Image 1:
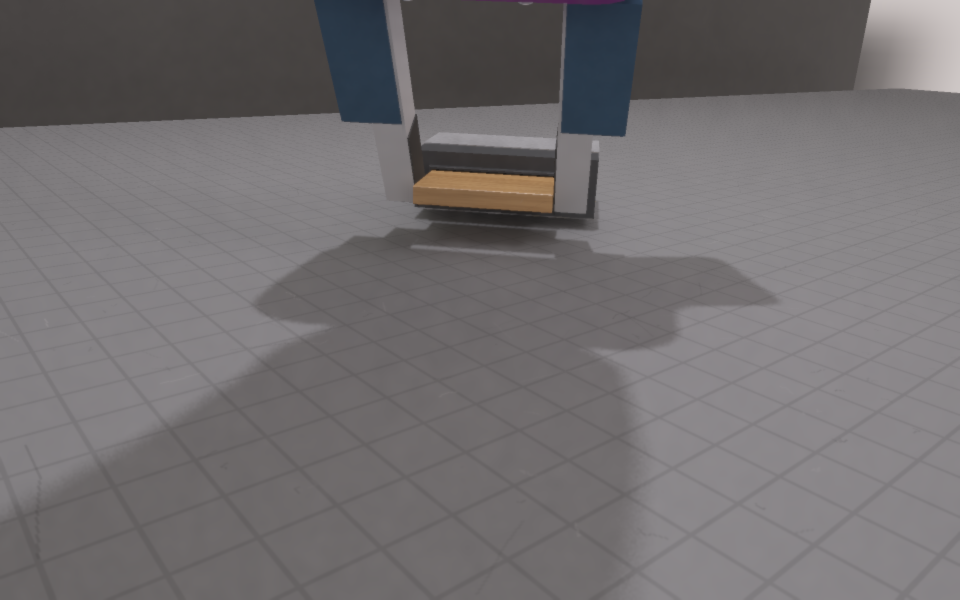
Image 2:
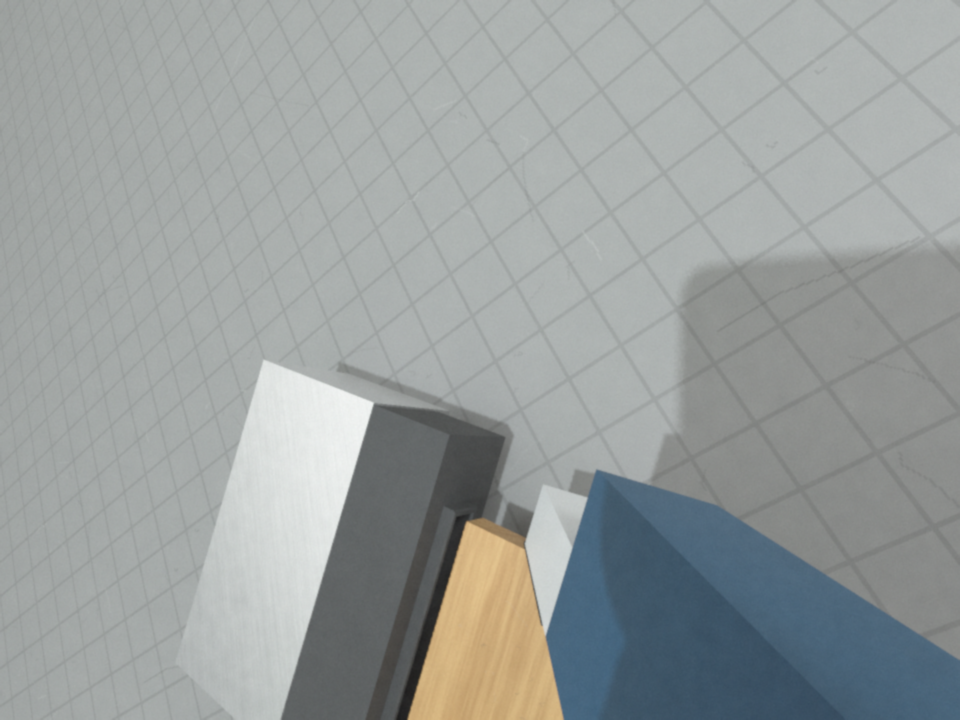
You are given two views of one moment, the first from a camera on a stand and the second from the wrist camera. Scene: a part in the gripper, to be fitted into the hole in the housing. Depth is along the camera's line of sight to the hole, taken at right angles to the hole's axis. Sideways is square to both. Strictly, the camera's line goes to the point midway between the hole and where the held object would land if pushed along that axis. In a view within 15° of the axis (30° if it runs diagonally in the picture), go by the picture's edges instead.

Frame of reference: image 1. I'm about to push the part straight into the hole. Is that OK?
Yes. It's lined up and straight, so push it straight in.
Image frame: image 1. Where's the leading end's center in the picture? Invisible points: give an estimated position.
(493, 182)
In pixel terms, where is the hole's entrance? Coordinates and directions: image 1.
(493, 181)
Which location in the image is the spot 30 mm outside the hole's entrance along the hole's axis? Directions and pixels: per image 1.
(483, 195)
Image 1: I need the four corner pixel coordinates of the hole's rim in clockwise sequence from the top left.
(431, 168), (557, 176), (556, 194), (431, 186)
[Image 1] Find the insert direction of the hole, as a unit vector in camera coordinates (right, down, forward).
[0.13, -0.34, 0.93]
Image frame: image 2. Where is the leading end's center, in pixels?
(438, 638)
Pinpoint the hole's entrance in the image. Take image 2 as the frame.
(429, 634)
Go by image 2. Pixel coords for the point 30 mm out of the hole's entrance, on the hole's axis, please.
(555, 714)
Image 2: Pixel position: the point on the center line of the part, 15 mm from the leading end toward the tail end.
(498, 677)
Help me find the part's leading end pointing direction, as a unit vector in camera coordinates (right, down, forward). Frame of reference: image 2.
[-0.83, -0.25, 0.50]
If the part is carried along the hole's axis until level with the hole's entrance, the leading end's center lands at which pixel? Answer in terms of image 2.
(429, 633)
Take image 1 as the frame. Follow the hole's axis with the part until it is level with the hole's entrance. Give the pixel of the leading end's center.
(494, 181)
